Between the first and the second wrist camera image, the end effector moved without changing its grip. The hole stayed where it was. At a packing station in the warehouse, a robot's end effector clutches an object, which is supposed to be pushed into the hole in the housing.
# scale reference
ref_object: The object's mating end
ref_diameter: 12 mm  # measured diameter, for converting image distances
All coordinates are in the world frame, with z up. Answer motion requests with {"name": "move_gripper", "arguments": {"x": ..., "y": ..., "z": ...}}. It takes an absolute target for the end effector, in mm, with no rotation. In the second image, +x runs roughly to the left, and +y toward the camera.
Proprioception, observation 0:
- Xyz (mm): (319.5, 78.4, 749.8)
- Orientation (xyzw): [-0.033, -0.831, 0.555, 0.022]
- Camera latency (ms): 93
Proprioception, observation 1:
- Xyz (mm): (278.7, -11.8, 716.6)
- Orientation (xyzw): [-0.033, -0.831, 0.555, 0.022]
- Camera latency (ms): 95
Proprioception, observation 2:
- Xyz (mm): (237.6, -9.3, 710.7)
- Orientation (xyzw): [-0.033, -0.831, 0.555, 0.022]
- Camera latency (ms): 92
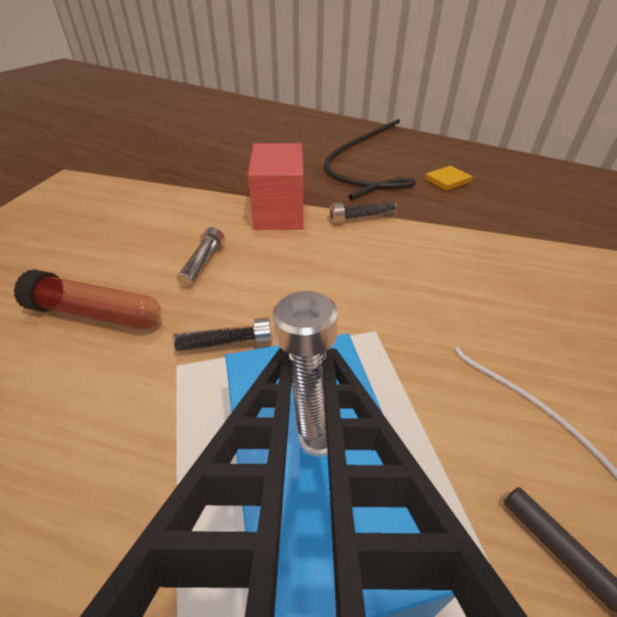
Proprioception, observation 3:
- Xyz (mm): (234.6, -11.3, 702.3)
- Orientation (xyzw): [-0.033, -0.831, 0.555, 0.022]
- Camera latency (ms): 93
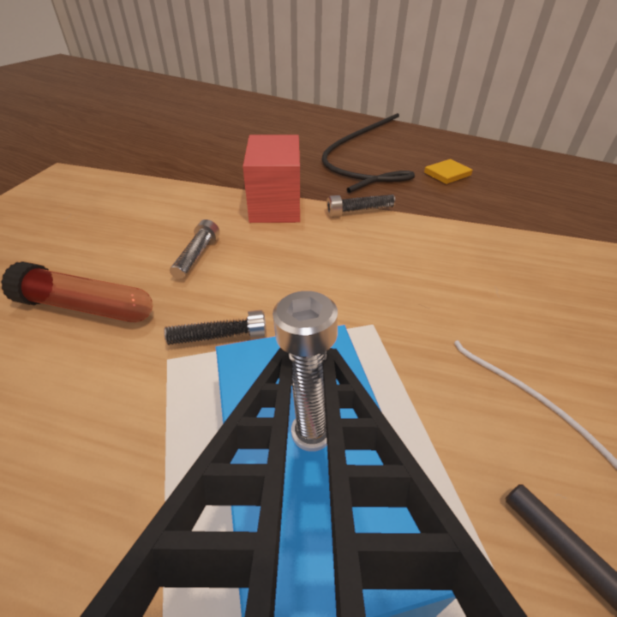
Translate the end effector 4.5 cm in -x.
{"name": "move_gripper", "arguments": {"x": 189.6, "y": -11.3, "z": 702.3}}
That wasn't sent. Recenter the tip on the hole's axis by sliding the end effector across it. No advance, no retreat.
{"name": "move_gripper", "arguments": {"x": 234.6, "y": -10.9, "z": 702.3}}
